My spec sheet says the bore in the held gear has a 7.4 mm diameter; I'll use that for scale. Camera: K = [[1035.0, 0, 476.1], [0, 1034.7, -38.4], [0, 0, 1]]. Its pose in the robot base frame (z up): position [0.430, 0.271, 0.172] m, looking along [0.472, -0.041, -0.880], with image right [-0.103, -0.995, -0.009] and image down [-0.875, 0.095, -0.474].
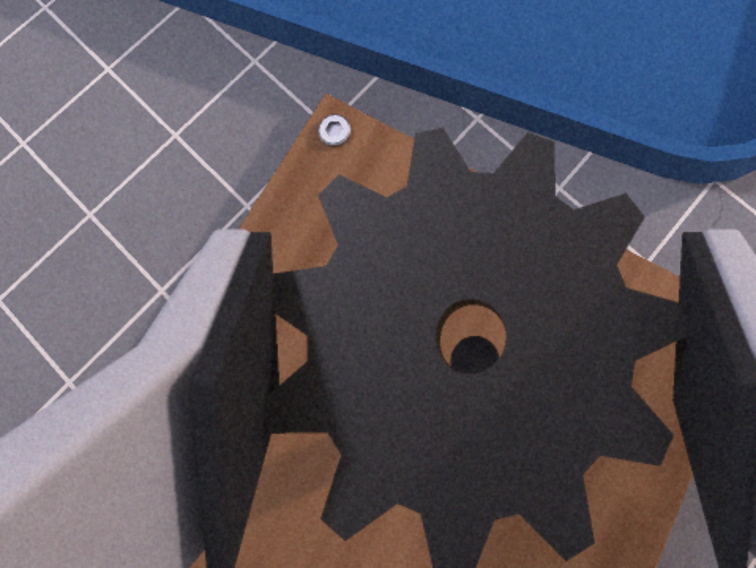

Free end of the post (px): [475, 361]
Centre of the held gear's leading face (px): [473, 340]
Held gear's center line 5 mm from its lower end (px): [471, 337]
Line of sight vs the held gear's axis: 4°
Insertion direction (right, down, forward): [0.01, 0.47, 0.88]
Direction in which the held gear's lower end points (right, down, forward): [0.05, 0.40, 0.92]
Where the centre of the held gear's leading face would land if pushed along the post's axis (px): [475, 361]
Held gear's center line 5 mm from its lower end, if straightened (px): [473, 332]
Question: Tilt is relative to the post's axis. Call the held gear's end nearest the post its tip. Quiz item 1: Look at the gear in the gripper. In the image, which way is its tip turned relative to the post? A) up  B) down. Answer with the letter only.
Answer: A
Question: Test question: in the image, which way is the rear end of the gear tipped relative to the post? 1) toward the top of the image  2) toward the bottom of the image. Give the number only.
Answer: 2
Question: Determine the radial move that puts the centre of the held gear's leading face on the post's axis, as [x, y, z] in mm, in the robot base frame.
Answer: [0.0, 0.0, 0.0]
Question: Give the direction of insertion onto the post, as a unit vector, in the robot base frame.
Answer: [0.00, 0.00, -1.00]
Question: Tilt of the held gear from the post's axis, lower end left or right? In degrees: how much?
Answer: Right, 2°
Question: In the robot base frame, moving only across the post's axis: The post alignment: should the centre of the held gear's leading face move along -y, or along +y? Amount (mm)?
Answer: 0.0 mm
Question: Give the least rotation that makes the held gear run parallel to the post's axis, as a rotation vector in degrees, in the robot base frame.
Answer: [3, 5, 0]
